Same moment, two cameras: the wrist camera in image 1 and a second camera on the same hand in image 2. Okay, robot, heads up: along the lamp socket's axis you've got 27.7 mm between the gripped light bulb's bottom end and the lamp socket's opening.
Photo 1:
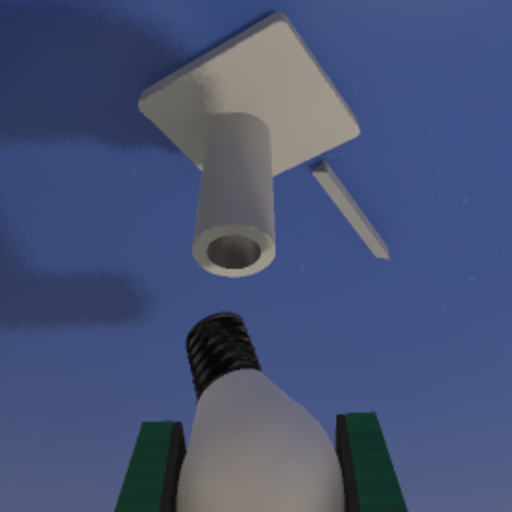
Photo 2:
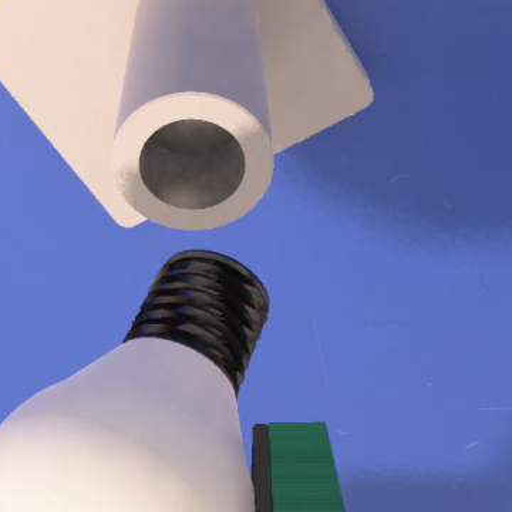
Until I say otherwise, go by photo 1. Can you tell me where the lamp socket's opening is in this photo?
(233, 252)
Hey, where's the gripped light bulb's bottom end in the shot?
(215, 333)
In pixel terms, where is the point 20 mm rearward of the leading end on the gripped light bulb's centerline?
(236, 407)
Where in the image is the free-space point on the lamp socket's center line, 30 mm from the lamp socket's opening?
(229, 348)
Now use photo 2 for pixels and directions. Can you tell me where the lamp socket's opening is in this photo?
(192, 165)
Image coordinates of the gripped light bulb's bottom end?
(215, 289)
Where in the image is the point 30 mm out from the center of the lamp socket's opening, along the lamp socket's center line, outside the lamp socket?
(188, 281)
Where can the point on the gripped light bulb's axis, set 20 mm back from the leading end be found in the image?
(164, 401)
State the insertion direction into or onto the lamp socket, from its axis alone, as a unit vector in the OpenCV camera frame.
[0.02, -0.54, 0.84]
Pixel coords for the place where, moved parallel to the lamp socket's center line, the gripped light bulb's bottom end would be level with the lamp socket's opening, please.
(214, 182)
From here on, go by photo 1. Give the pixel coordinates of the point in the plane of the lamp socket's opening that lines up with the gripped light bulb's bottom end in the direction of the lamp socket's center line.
(221, 246)
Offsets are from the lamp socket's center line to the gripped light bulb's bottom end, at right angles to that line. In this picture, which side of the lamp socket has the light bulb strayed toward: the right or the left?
It has strayed toward the left.
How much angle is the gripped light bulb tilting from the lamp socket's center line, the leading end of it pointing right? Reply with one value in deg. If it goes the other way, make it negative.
-18
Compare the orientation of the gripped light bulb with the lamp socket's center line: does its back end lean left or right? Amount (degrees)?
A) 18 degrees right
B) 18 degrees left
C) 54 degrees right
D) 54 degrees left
A
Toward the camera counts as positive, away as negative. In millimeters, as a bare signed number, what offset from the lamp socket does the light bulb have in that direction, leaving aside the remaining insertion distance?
3
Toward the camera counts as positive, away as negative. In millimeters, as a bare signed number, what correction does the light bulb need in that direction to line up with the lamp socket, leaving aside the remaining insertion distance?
-3
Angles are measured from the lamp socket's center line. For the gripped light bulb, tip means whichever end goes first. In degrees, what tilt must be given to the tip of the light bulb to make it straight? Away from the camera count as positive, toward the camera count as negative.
-10°
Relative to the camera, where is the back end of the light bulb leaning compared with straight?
Toward the camera
